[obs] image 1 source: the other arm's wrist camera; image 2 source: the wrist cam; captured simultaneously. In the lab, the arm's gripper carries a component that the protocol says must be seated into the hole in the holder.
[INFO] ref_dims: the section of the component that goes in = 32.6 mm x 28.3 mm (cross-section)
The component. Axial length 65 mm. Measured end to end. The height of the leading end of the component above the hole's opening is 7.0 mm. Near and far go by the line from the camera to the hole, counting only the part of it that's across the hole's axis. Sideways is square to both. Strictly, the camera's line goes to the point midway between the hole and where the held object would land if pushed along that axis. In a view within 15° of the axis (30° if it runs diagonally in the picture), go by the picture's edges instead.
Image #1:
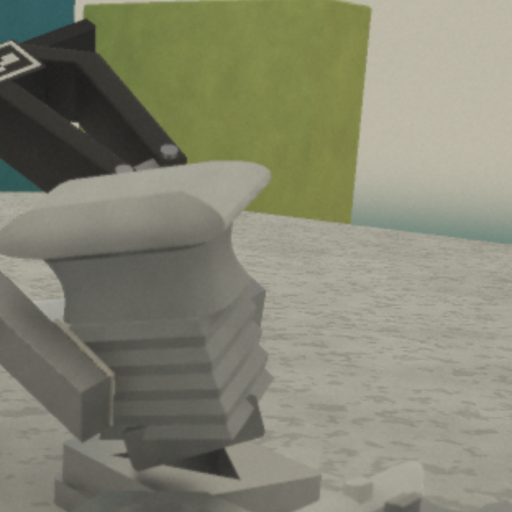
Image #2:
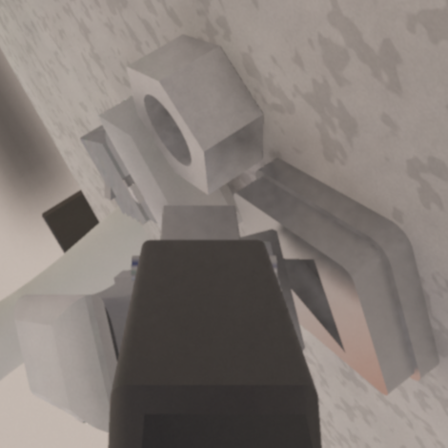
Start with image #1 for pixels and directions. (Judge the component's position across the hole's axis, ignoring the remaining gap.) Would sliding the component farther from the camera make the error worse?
No
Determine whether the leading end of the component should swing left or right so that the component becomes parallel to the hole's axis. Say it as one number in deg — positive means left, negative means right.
18
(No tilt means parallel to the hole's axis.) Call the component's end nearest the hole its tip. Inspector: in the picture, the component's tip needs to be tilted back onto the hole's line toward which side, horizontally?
Left
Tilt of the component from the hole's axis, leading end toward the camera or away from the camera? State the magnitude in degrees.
14° away
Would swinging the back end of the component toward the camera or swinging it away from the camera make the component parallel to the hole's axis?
Away
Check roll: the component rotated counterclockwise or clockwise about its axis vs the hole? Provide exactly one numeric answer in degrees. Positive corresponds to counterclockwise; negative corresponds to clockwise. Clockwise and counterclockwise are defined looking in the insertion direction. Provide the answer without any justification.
29
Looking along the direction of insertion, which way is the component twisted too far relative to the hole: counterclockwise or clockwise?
counterclockwise
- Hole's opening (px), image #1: [190, 457]
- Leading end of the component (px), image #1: [196, 437]
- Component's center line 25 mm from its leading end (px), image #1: [169, 347]
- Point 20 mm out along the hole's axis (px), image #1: [195, 380]
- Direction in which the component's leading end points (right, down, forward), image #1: [0.25, 0.86, 0.44]
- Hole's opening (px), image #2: [306, 290]
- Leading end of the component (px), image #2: [273, 289]
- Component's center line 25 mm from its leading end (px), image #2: [192, 313]
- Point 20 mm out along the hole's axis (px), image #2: [248, 333]
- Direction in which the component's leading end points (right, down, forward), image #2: [0.88, -0.18, 0.44]
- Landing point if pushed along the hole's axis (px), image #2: [292, 274]
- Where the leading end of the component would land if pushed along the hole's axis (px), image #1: [194, 464]
